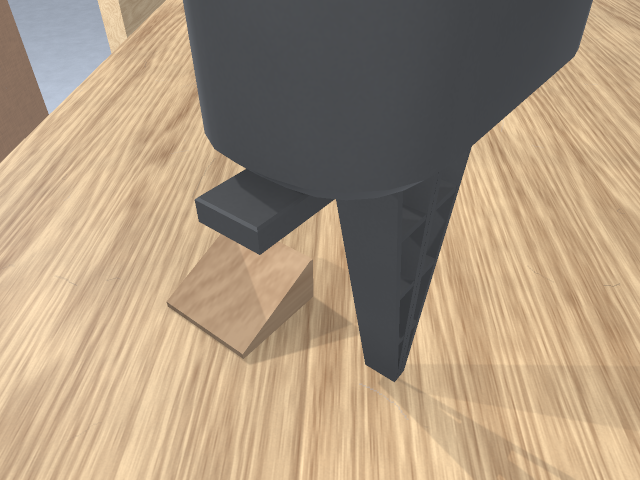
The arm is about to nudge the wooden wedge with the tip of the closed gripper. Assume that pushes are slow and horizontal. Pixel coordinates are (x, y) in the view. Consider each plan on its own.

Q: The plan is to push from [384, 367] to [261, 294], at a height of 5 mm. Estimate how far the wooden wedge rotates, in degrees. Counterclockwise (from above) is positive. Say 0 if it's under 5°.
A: 0

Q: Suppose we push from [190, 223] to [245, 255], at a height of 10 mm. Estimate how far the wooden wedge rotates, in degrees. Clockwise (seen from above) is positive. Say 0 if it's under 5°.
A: 12

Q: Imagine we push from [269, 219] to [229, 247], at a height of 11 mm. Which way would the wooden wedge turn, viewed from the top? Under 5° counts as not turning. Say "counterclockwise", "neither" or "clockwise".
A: counterclockwise
